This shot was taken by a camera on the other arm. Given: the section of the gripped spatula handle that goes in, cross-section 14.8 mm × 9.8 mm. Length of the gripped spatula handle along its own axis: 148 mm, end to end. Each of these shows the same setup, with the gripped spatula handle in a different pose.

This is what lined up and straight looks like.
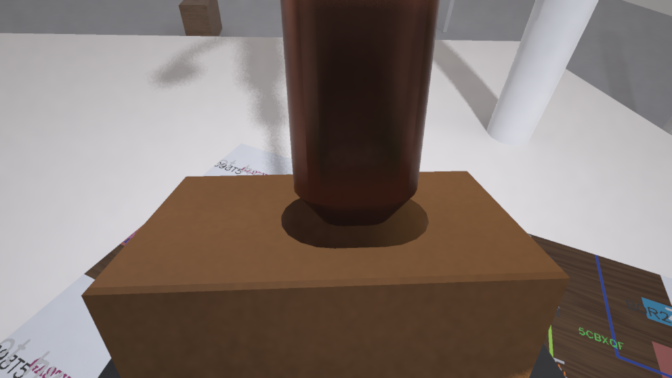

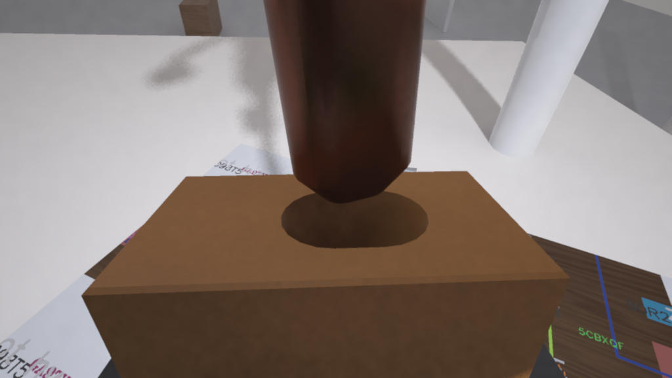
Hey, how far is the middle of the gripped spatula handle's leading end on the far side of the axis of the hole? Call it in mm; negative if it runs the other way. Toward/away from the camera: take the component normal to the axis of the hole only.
2.8
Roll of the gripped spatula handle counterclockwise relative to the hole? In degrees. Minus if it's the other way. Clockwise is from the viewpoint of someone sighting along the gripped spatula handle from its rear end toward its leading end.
15
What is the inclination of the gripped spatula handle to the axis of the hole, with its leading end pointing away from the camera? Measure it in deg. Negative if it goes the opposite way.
11
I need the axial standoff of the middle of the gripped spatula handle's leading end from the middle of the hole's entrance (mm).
2.7 mm

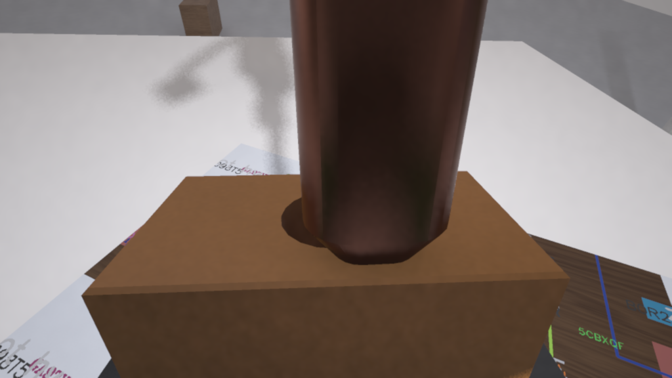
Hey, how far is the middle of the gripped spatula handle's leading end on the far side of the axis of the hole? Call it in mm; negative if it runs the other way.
-6.5
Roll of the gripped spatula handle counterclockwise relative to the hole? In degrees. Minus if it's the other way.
1
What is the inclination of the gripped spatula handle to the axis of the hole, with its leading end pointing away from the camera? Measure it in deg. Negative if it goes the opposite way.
0
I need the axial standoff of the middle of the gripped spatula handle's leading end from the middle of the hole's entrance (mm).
0.1 mm

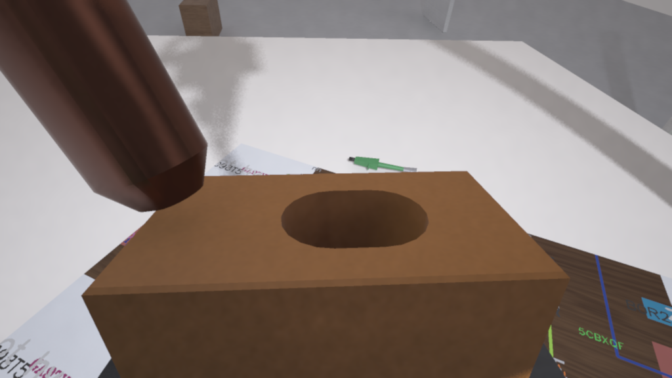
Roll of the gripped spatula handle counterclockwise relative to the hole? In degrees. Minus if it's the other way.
-28
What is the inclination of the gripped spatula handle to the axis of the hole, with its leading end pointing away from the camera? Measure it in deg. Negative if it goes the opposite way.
-7
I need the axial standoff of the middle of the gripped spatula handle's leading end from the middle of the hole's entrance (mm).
3.7 mm

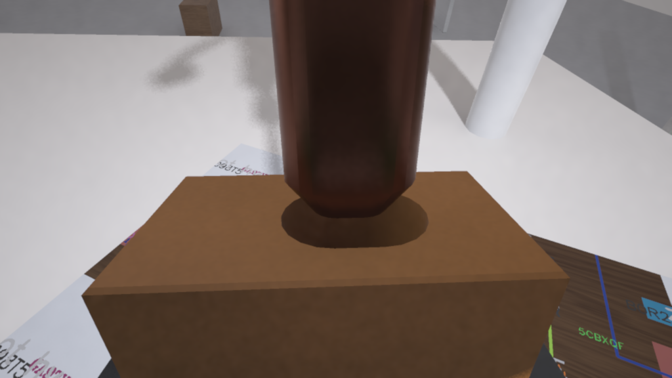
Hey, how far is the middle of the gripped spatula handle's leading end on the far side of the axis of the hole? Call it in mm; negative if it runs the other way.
-1.5
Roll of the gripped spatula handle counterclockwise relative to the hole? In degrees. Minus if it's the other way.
0
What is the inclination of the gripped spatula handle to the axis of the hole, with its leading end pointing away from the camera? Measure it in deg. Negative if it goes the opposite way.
0
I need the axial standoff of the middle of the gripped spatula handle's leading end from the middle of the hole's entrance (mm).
2.4 mm

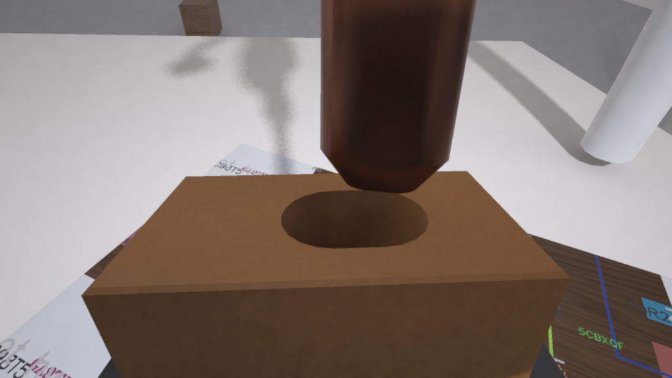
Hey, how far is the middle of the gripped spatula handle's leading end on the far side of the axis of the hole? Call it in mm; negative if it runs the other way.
0.6
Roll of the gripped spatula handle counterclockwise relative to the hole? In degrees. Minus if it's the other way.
-14
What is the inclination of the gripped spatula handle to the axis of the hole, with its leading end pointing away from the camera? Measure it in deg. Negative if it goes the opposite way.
-3
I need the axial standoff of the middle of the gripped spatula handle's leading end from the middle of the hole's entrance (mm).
4.5 mm

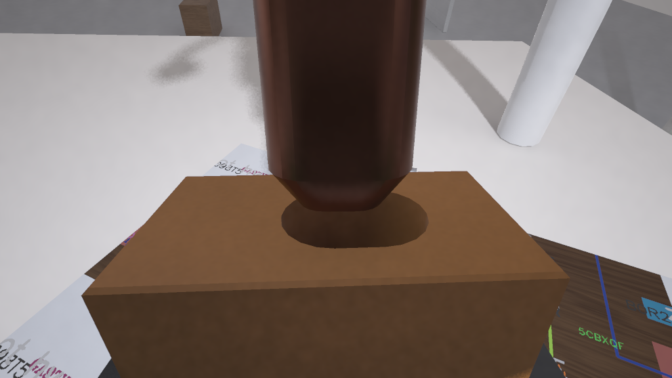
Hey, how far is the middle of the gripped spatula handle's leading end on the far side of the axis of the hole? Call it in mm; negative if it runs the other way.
-4.3
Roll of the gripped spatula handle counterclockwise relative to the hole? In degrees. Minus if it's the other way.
-2
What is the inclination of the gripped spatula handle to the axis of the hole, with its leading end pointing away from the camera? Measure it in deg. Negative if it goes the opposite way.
-5
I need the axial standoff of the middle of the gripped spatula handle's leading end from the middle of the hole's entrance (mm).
4.6 mm
